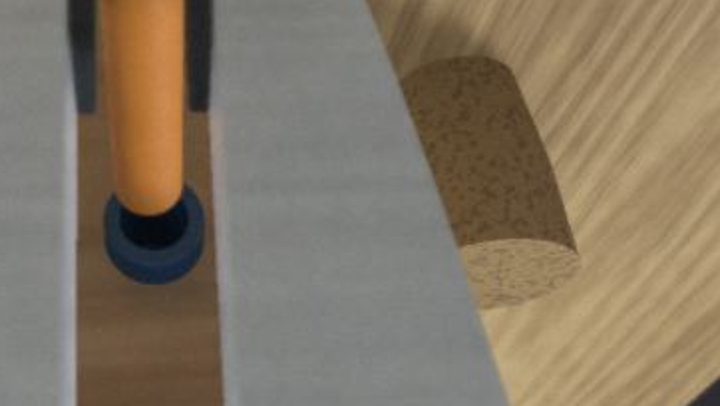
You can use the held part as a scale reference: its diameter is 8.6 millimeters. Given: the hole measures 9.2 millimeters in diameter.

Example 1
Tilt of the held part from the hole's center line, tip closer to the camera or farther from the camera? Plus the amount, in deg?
farther, 1.7°
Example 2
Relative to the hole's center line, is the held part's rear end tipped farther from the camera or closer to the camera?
closer
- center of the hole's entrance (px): [153, 218]
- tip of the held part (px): [148, 183]
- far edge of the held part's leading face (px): [147, 152]
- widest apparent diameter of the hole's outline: 70 px
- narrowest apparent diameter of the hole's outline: 64 px
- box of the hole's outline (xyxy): [119, 186, 189, 250]
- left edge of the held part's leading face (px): [114, 184]
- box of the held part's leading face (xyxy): [114, 153, 182, 214]
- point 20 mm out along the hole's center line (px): [152, 143]
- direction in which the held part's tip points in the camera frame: [0.05, 0.57, 0.82]
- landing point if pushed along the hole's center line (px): [149, 213]
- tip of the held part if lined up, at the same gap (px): [153, 187]
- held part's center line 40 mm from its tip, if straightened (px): [143, 6]
